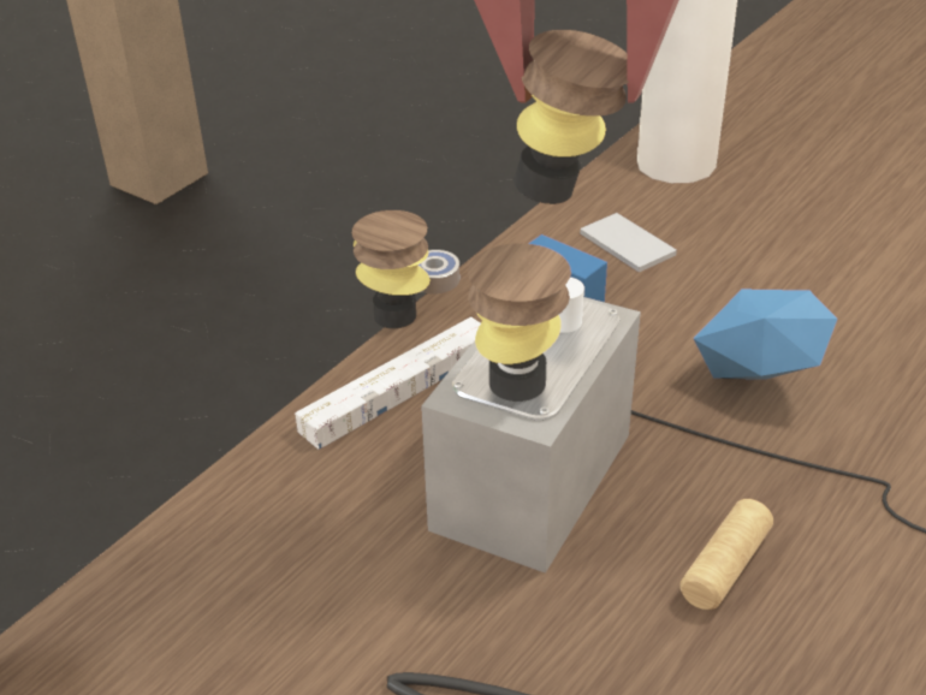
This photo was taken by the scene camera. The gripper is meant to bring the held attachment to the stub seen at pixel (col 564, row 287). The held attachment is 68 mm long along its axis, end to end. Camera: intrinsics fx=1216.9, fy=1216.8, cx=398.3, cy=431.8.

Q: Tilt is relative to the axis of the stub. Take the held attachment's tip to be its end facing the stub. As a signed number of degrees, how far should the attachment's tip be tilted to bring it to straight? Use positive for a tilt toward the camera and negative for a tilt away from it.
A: +3°
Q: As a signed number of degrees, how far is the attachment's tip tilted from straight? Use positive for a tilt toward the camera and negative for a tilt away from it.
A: -3°
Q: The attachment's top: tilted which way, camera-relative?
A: Toward the camera.
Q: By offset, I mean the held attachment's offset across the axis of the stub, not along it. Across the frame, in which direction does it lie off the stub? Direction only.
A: left
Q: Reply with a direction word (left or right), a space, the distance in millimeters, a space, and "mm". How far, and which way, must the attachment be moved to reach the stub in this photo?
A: right 12.7 mm
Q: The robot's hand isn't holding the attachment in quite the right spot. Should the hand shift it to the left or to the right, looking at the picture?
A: It should shift it to the right.
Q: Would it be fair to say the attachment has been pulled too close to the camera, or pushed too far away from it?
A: pulled
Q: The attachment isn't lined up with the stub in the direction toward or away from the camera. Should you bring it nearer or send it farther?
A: Farther
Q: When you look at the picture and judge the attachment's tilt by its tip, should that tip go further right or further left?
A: The tip should go further right.
